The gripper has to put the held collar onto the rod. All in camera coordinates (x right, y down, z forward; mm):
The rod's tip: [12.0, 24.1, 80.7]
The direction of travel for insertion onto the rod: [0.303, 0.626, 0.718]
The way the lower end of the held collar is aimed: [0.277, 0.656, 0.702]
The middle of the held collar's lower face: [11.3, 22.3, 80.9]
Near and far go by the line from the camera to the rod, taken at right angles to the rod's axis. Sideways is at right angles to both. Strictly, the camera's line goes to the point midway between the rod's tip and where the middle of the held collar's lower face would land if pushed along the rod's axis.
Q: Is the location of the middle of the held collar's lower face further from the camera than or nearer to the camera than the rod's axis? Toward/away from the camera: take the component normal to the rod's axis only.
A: Further

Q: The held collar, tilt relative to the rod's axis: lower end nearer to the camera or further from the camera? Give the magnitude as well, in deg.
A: 1° nearer

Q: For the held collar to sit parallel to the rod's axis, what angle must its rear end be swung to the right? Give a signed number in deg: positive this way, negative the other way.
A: -2
